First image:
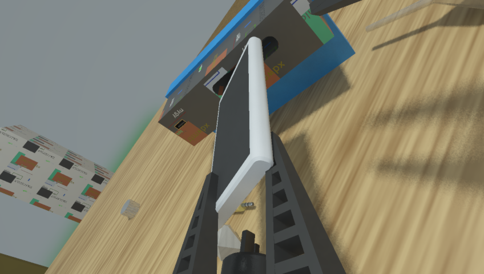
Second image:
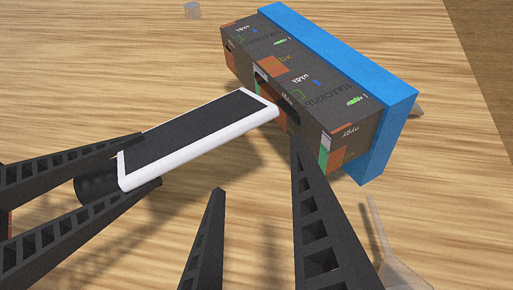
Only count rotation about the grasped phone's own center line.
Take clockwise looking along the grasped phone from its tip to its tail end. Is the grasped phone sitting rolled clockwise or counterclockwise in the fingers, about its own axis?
clockwise
